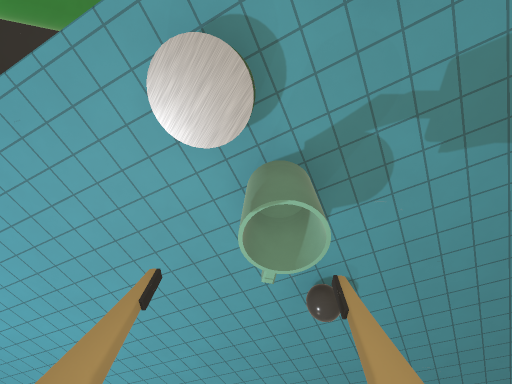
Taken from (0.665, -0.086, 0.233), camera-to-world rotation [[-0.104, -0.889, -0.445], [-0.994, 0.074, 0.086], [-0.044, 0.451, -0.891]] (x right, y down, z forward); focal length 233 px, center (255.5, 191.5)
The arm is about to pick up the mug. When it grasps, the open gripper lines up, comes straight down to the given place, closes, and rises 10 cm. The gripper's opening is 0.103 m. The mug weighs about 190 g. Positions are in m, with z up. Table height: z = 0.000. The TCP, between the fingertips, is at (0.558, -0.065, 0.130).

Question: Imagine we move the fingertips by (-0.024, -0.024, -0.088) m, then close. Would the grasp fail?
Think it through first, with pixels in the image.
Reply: Open fingertips: (228, 221) and (333, 224)
Their height above the table: 0.042 m
Way in: clear.
The fingers overlap it by 0.044 m from their tips.
Width at the pads: 0.068 m
Once gripped, the pads press on it about 10° from head-on.
Weight: about 190 g
Center of mass: (279, 213), 0.008 m horizontally from the middle of where it's gripped
The pads can hold that.
Answer: No.

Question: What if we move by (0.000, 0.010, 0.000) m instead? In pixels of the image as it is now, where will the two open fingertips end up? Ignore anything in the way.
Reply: (146, 273) and (315, 279)

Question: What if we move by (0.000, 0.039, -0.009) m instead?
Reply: (110, 265) and (267, 271)

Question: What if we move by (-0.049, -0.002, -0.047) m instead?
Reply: (200, 273) and (318, 277)

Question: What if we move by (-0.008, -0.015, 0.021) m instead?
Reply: (176, 311) and (369, 319)

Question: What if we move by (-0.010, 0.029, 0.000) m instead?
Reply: (122, 286) and (283, 292)

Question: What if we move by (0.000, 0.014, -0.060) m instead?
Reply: (174, 219) and (297, 222)

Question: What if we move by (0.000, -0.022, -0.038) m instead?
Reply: (210, 232) and (350, 237)

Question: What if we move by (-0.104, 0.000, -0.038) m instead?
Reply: (208, 322) and (317, 327)
